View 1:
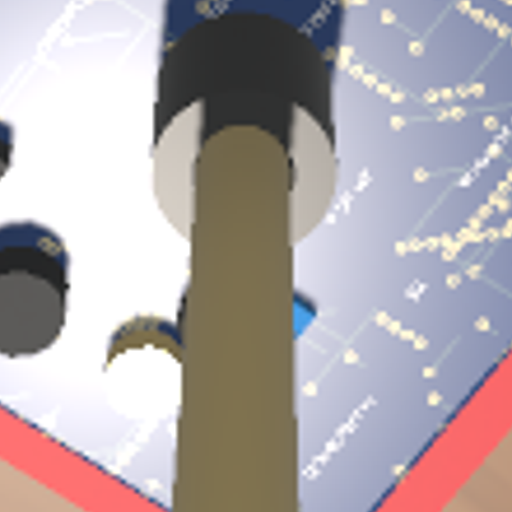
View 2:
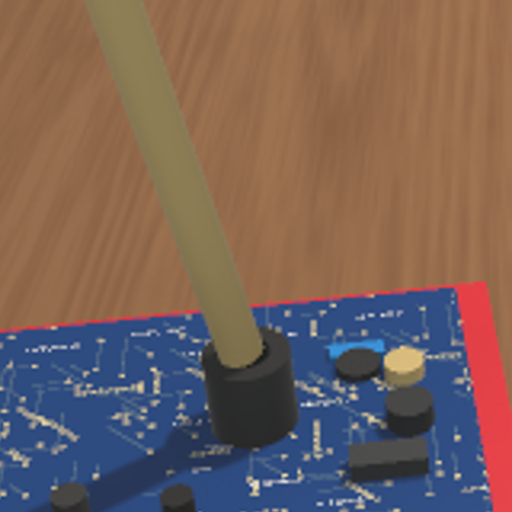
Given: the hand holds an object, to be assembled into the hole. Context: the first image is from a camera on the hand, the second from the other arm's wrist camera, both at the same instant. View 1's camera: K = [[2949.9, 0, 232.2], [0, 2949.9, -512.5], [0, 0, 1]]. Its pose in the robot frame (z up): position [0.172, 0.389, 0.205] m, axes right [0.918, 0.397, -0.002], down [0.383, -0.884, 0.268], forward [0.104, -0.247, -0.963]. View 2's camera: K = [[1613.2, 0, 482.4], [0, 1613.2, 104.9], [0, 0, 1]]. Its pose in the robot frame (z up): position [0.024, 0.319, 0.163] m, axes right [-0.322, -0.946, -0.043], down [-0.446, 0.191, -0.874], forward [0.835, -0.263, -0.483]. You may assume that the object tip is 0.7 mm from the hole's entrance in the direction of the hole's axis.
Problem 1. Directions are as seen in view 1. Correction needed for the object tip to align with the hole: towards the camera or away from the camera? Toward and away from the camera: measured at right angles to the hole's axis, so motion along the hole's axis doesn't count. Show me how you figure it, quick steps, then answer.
View 1: tip at (242, 171), hole at (243, 175)
View 2: tip at (241, 351), hole at (245, 352)
Let g be the gap along the axis, d the offset away from view 1's camera, and s the offset to the right in view 1
s ≈ -0.1 mm
In view 1 it looks -0.3 mm out along the axis: 0.48 g + 0.88 d = -0.3
In view 2 it looks 0.3 mm out along the axis: 0.8 g + 0.3 d + 0.52 s = 0.3
Solving: g = 0.7 mm, d = -0.7 mm
Answer: Away
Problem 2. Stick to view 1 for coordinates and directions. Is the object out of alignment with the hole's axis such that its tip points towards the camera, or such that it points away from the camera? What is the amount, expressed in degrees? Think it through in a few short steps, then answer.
If it were straight, the object would be seen about 29° from end-on
It's seen about 18° from end-on
Its back end leans 29 - 18 = 11° towards the camera, so its tip points away from the camera
Answer: 11° away
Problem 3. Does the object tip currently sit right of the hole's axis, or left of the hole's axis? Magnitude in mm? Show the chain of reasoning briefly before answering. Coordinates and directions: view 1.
Tip at (242, 171), hole at (243, 175)
Gap along the axis ≈ 0.7 mm
Pushed straight in, it lands at (242, 165)
Its miss has a component of 0.9 px left
Scale that way ≈ 14.55 px/mm
Offset = 0.9 / 14.55 = 0.1 mm
Answer: 0.1 mm left
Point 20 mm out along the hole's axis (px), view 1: (244, 333)
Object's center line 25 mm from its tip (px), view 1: (239, 305)
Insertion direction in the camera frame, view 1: [0.00, -0.27, 0.96]
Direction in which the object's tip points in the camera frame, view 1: [0.01, -0.09, 1.00]
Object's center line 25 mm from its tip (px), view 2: (192, 218)
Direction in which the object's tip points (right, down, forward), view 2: [0.17, 0.79, 0.58]
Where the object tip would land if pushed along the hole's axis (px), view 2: (241, 355)
